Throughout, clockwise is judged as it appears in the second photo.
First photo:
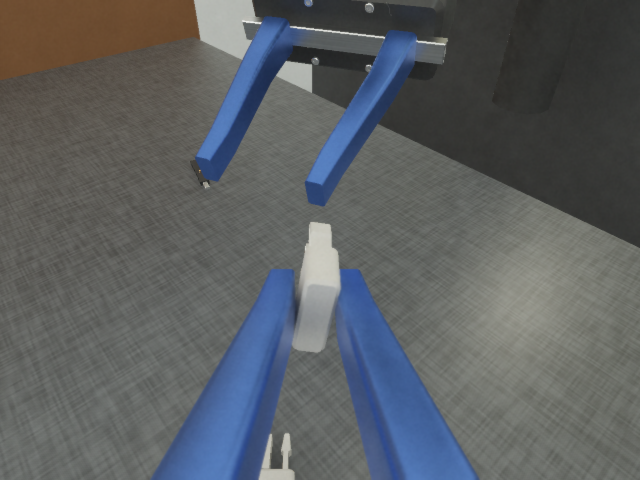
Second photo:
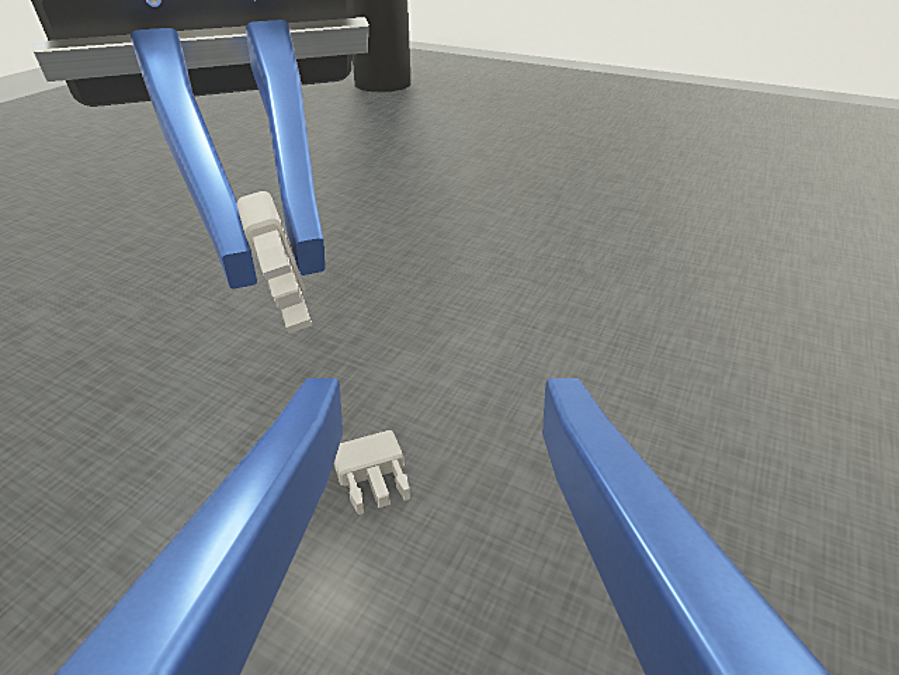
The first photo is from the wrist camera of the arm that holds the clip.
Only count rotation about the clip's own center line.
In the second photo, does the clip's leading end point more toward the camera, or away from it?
Toward

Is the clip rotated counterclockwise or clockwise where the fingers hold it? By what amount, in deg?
Counterclockwise, 10°
